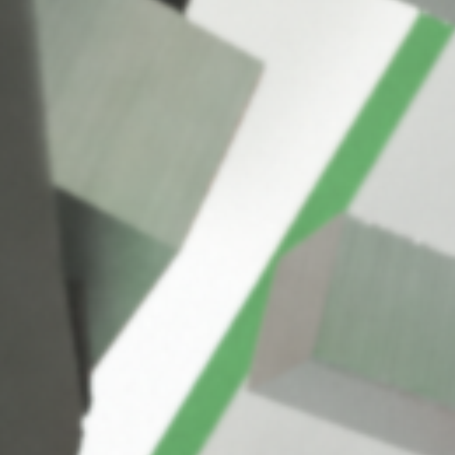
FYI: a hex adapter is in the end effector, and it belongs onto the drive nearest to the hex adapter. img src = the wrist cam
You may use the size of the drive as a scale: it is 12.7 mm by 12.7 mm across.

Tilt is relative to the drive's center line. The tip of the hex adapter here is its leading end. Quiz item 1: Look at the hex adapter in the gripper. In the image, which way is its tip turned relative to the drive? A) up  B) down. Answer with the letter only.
B
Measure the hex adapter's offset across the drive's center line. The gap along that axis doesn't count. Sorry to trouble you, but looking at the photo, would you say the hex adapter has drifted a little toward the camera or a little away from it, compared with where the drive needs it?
toward
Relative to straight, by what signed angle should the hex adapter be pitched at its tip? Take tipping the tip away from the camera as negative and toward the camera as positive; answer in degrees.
-3°
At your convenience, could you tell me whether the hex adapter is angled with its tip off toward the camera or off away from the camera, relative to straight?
Toward
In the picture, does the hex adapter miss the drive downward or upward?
It misses upward in the picture.
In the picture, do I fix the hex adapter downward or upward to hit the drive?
Fix it downward in the picture.
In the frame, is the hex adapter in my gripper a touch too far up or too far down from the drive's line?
up
